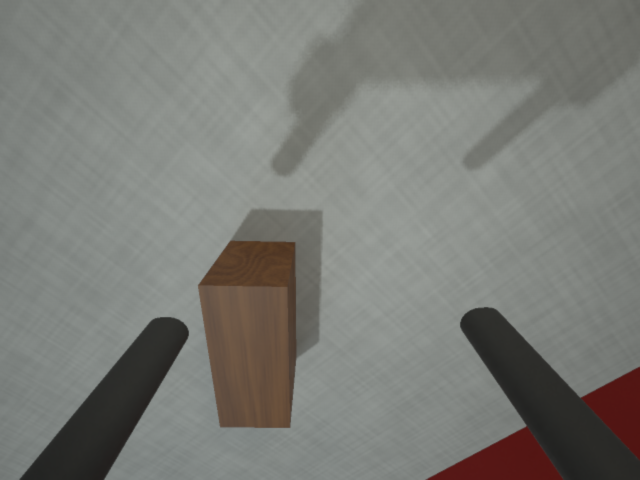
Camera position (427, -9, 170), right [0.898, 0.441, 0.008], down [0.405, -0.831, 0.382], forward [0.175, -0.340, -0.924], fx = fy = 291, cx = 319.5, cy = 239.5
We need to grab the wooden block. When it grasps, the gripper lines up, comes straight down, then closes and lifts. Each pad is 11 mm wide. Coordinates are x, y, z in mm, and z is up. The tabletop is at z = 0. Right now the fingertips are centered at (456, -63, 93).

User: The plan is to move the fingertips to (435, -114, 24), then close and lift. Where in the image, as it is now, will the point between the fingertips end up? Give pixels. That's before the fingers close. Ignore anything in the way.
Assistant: (251, 299)

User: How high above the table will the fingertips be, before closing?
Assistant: 24 mm

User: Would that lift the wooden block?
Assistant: Yes.
